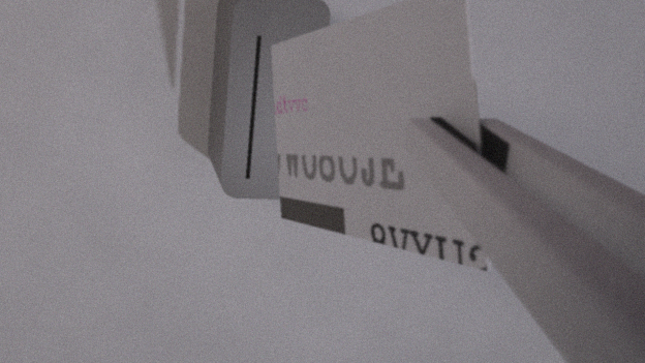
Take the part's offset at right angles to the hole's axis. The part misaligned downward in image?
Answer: No
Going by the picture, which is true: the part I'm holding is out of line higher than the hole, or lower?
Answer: higher
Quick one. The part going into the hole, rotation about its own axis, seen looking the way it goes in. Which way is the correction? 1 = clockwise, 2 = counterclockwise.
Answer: 1
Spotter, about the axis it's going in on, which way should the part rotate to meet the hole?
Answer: Clockwise
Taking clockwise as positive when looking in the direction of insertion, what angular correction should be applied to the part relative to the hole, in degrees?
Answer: 3.3°
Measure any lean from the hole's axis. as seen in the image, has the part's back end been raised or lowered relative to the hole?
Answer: it's been raised.
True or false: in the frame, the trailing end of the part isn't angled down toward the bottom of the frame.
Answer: True
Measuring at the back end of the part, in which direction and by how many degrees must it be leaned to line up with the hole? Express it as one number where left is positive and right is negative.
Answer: +12.4°
